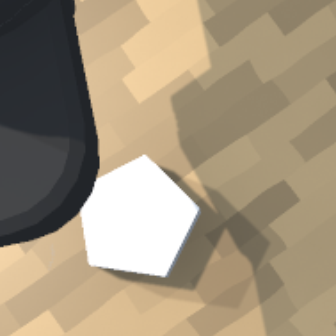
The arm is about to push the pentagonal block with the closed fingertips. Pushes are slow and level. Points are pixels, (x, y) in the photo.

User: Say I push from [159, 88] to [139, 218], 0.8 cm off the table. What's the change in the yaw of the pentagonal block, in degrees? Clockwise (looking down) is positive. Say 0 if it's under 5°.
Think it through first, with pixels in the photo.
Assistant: In the photo, it goes mostly down.
The center of mass is at [137, 220].
The push's line passes through the center of mass.
Pushing down, through the center of mass, slides it with almost no turn.
Answer: 0
